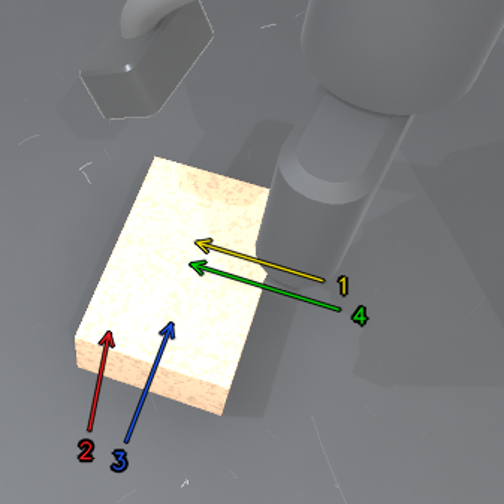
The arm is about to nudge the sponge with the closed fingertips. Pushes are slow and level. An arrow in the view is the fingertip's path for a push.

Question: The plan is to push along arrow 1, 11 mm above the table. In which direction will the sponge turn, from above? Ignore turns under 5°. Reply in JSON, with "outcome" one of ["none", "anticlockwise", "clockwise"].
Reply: {"outcome": "anticlockwise"}
